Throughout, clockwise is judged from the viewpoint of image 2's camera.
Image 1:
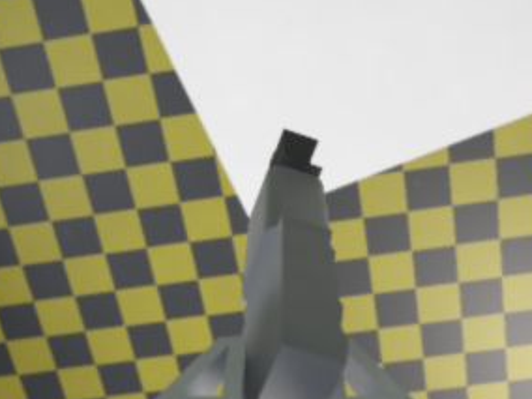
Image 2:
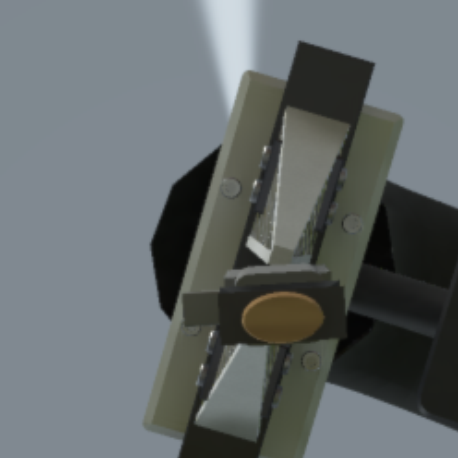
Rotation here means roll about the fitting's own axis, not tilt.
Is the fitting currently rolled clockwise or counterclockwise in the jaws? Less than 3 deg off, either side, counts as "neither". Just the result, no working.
Counterclockwise
